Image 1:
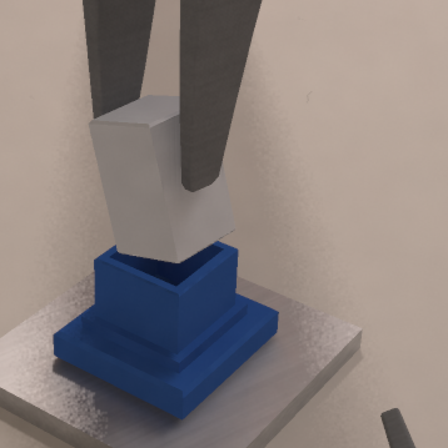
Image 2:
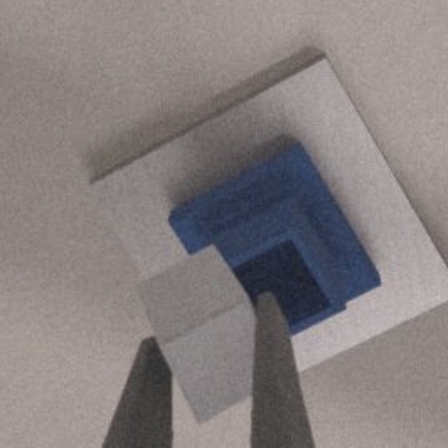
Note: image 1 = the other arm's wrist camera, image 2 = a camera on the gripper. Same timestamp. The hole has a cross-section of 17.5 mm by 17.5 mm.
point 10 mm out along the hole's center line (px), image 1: (167, 213)
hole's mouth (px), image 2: (274, 291)
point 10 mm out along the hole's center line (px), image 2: (274, 316)
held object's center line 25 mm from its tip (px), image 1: (151, 122)
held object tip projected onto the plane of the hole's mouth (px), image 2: (197, 266)
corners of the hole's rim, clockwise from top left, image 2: (216, 276), (290, 238), (332, 306), (258, 342)
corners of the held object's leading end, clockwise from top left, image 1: (121, 253), (175, 223), (232, 231), (178, 263)
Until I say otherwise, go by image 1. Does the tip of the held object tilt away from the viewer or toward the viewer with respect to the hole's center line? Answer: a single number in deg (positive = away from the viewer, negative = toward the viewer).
-12
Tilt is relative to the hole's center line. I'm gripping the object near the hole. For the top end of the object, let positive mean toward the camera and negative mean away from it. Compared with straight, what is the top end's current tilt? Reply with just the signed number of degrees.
-12
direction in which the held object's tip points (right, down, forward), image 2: [-0.23, -0.12, 0.97]
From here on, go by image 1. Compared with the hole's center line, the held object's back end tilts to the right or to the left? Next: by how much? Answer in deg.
left, 13 degrees
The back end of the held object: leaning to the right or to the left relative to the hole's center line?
left
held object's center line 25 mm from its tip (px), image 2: (220, 355)
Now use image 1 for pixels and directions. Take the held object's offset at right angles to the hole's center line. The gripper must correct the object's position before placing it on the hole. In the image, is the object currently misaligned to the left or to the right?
To the right
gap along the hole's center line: 13.6 mm
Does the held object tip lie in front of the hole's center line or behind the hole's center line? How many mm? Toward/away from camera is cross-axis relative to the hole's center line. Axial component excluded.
in front, 16.7 mm
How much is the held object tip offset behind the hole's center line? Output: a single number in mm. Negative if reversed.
-16.7
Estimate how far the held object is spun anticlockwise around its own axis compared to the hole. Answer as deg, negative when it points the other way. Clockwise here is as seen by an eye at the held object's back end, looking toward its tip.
-7
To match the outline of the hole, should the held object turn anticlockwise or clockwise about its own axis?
anticlockwise
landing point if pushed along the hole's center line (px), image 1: (175, 299)
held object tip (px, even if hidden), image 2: (191, 299)
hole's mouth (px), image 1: (166, 253)
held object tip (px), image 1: (177, 242)
